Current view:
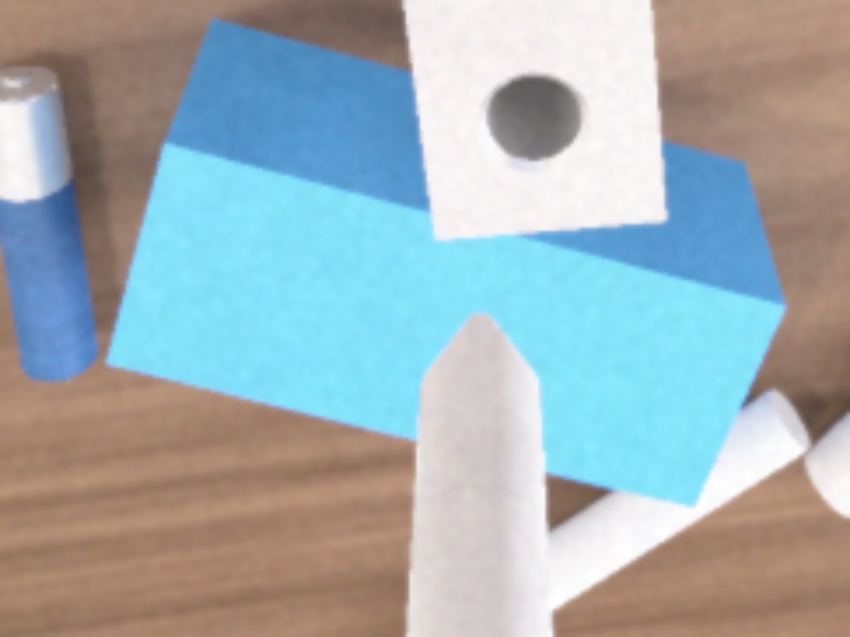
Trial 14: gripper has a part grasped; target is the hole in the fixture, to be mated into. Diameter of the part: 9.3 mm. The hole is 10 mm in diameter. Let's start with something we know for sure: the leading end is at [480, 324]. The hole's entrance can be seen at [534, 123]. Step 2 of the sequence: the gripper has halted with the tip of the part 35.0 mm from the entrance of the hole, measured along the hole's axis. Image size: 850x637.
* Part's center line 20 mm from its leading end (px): [479, 508]
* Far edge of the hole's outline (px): [534, 165]
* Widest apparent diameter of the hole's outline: 97 px
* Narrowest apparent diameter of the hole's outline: 84 px
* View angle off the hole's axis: 30°
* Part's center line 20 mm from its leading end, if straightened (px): [478, 504]
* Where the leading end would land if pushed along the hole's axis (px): [482, 110]
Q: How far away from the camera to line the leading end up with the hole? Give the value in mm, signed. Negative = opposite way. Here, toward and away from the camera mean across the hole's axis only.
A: 2
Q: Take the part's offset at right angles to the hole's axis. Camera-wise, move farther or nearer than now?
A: Farther
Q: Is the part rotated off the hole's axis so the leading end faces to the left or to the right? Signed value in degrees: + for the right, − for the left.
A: 0
